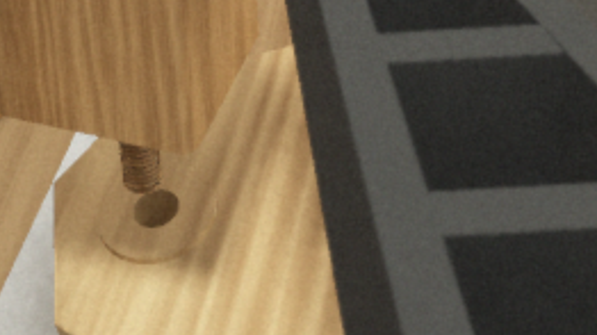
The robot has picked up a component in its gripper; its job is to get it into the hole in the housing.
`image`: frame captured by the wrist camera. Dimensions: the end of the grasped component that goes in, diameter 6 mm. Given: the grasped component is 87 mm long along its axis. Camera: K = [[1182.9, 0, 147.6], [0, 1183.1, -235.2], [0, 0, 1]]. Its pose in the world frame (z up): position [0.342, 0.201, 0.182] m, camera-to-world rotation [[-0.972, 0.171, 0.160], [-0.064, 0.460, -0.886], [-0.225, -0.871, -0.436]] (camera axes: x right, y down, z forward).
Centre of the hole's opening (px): x=156, y=208
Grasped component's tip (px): x=142, y=181
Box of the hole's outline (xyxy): [132, 189, 179, 227]
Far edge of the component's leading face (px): x=138, y=168
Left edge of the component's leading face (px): x=123, y=185
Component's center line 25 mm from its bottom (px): x=129, y=41
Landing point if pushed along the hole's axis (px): x=157, y=227
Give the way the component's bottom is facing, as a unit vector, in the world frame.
[0.15, 0.09, -0.98]
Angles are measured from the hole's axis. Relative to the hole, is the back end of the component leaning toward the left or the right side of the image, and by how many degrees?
Toward the right side, 10 degrees
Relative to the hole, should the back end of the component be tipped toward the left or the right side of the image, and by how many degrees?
Toward the left side, 10 degrees
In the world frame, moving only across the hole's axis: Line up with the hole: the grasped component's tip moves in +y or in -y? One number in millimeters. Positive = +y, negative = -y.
-4
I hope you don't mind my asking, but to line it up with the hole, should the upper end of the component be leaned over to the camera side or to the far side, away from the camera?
Camera side
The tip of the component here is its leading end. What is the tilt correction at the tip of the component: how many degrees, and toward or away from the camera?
3° away from the camera
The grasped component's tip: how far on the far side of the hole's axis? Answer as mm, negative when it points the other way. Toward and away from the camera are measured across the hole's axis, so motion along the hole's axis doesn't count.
-4
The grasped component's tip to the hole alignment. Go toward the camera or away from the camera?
Away
